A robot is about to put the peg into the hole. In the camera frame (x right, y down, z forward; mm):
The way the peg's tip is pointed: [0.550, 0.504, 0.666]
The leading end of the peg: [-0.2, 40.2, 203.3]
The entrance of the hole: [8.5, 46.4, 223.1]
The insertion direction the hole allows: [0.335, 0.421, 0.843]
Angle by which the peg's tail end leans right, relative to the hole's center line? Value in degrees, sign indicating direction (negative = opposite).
-14
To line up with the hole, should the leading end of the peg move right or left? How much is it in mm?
right, 1.4 mm
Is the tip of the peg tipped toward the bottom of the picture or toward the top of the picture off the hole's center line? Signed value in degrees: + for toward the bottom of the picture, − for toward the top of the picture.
9
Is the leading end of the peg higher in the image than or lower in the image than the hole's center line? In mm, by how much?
lower, 3.4 mm
